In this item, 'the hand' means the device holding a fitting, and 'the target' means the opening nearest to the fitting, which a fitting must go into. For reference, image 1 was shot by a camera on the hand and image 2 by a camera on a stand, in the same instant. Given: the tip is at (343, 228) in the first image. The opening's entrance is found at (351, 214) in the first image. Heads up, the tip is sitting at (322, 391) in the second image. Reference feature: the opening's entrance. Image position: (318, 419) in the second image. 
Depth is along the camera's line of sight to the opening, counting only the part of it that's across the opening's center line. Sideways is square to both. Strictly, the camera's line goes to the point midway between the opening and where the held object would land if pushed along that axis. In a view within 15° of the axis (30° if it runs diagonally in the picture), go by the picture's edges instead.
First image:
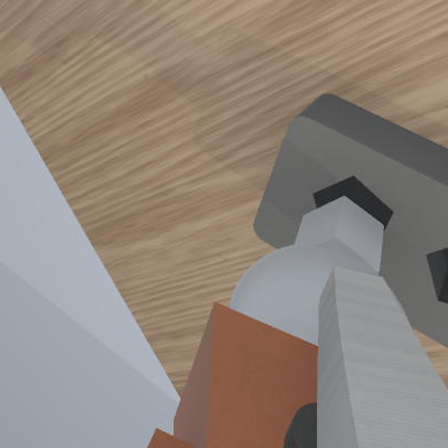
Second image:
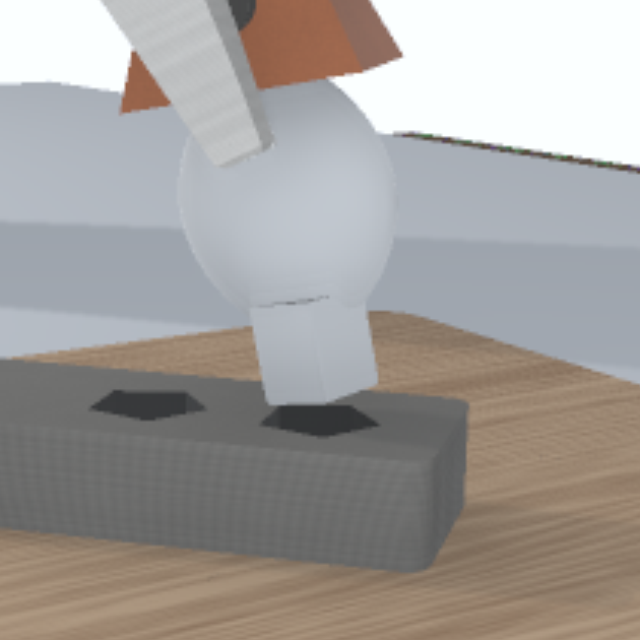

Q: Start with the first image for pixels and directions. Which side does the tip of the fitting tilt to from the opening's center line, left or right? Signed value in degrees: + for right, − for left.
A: -12
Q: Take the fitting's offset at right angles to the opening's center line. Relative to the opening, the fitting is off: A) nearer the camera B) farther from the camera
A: B
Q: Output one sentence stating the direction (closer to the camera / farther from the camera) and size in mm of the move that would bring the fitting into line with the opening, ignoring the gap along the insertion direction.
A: Move it 2 mm closer to the camera.
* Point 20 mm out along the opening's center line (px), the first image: (323, 258)
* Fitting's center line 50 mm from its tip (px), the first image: (307, 405)
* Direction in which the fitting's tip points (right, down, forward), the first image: [0.27, -0.41, 0.87]
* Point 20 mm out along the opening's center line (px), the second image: (321, 303)
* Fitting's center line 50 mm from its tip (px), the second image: (268, 96)
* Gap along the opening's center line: 4 mm
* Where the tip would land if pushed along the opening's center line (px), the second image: (321, 416)
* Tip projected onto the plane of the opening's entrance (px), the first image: (348, 220)
